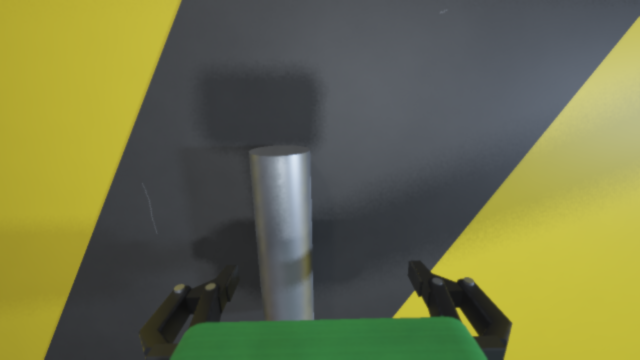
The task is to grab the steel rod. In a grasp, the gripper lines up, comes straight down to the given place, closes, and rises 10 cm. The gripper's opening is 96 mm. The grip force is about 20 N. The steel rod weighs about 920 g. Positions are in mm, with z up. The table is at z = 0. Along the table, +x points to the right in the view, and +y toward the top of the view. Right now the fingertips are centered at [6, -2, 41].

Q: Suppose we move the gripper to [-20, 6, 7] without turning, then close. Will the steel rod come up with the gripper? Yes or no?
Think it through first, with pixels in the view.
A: Open fingertips: [214, 232] and [355, 228]
Their height above the table: 7 mm
Way in: clear.
The fingers overlap it by 28 mm from their tips.
Width at the pads: 34 mm
Once gripped, the pads press on it head-on.
Weight: about 920 g
Center of mass: [285, 243], 4 mm horizontally from the middle of where it's gripped
The pads can hold that.
Answer: Yes
